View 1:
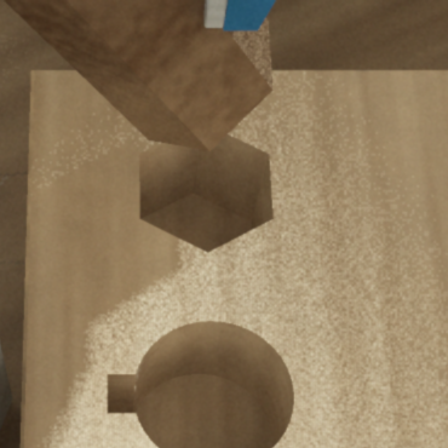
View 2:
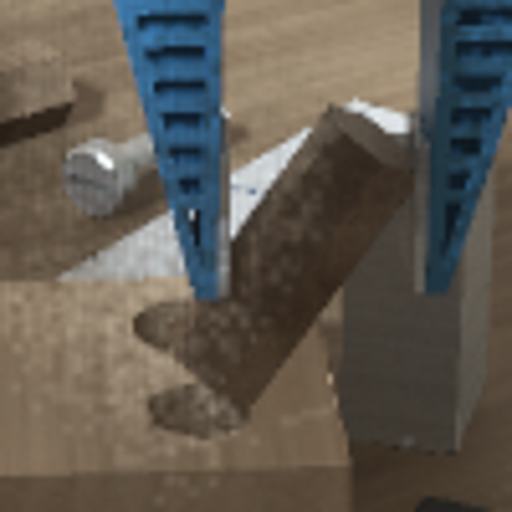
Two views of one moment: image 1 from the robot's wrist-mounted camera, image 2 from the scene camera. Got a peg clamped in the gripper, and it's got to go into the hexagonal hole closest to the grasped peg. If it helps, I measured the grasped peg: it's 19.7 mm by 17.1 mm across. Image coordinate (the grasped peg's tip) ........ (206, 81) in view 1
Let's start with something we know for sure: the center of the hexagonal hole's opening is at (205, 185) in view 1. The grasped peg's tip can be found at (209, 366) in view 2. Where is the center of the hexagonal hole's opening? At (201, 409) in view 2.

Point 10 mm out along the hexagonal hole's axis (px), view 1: (213, 137)
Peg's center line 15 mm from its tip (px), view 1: (143, 8)
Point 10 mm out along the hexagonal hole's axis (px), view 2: (201, 358)
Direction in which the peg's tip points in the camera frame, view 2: [-0.57, 0.79, 0.23]
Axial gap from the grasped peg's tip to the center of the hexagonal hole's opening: 12 mm
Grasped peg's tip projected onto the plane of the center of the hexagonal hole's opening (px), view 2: (208, 429)
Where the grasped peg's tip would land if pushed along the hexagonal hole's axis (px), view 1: (197, 143)

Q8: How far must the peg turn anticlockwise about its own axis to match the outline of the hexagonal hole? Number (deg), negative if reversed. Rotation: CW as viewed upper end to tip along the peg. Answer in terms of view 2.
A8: 0

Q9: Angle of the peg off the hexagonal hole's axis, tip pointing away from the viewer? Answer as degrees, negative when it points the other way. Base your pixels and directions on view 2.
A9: -6

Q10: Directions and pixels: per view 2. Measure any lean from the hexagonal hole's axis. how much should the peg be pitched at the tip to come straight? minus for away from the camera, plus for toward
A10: -6°

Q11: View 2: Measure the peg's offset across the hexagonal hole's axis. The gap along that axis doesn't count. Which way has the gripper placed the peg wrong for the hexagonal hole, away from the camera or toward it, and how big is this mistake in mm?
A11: Toward the camera, 7 mm.

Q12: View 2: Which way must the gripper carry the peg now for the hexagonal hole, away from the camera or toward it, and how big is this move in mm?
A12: Away from the camera, 7 mm.

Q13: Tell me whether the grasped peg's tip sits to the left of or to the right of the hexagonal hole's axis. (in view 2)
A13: Right

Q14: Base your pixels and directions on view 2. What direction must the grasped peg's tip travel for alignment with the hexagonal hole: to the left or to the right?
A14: Left

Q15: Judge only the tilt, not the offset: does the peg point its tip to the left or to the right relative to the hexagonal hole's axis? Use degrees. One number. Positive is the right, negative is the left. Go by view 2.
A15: -33

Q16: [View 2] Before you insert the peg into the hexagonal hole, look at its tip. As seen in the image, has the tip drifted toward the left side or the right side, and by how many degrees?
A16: The left side, 33 degrees

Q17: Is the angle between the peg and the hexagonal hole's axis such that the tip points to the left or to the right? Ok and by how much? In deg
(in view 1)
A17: Right, 33°

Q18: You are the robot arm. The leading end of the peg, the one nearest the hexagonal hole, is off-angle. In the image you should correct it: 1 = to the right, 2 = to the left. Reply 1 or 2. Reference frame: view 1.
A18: 2
